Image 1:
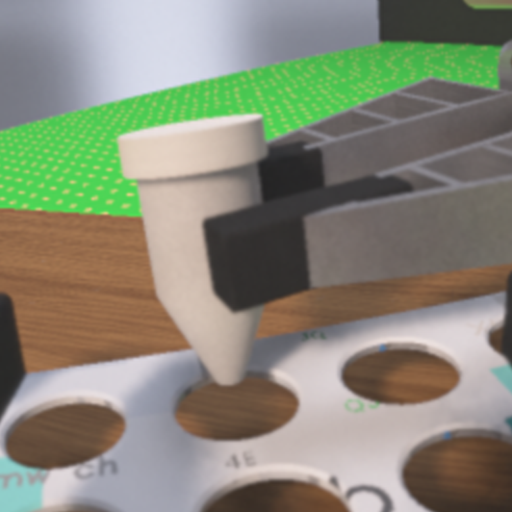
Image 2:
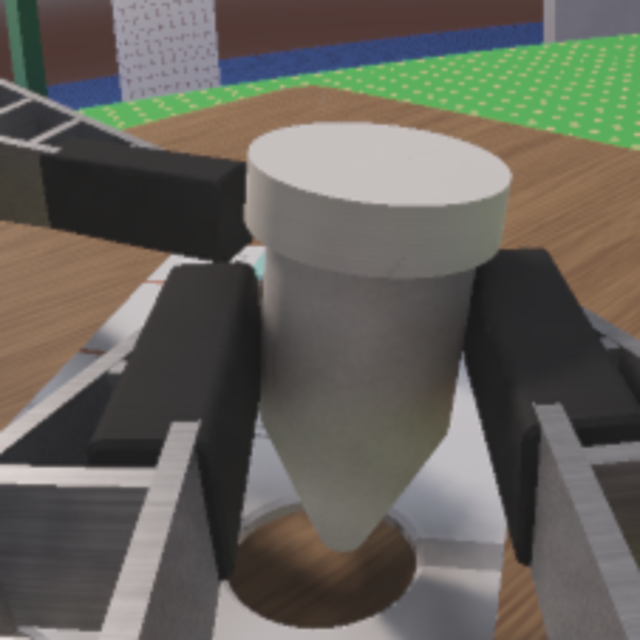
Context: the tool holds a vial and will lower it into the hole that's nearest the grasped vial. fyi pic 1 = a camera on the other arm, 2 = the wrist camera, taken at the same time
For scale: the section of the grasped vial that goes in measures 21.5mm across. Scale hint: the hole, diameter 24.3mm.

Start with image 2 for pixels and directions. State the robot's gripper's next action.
Tilt the vial's back end 8° to the left, pivoting on its lower end. Shift the vial 2.8 mm to the left. Then push it straight in.
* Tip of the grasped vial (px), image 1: x=230, y=378
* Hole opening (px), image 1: x=236, y=400
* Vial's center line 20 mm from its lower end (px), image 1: x=213, y=281
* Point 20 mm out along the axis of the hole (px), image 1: x=224, y=307
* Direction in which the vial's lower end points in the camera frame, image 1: [0.13, 0.96, 0.23]
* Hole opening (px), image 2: x=320, y=554
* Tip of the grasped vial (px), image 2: x=341, y=537
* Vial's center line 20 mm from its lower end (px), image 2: x=355, y=404
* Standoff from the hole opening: 3.2 mm
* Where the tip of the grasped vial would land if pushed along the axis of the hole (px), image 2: x=343, y=555
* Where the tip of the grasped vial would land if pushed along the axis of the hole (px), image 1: x=231, y=392
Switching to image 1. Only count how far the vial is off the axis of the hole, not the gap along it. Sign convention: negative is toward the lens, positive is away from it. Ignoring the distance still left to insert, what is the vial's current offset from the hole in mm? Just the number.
2.8
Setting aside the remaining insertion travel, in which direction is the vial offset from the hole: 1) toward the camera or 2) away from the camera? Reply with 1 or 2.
2
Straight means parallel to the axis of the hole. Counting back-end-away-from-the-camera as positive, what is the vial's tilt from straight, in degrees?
7 degrees
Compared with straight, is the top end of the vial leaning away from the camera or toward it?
Away
